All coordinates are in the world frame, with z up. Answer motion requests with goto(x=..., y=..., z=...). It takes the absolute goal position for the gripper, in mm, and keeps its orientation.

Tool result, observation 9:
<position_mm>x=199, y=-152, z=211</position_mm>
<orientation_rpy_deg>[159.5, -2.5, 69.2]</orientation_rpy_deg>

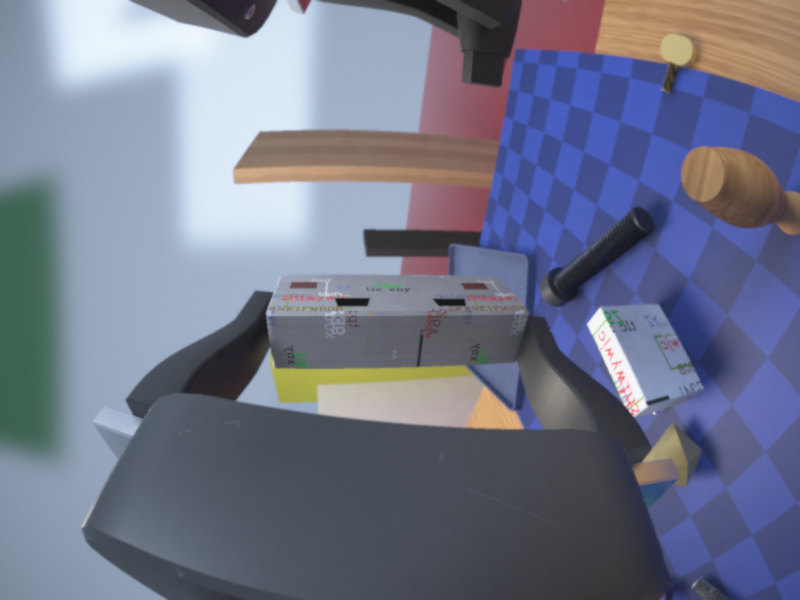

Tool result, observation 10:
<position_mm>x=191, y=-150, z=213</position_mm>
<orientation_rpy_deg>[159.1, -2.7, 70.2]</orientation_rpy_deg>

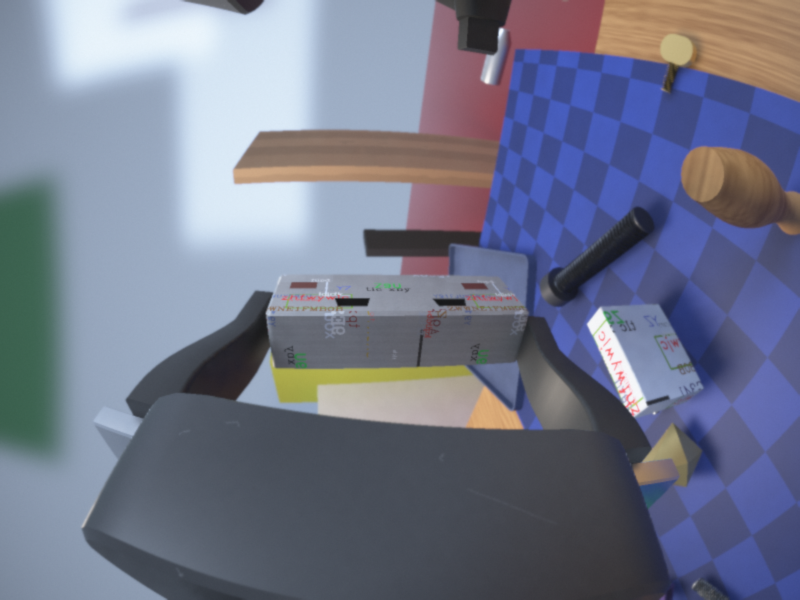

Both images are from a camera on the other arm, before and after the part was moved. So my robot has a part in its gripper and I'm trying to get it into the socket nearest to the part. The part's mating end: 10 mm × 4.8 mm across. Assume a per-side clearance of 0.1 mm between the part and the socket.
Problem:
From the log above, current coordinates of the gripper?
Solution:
x=191, y=-150, z=213

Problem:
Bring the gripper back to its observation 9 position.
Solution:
goto(x=199, y=-152, z=211)
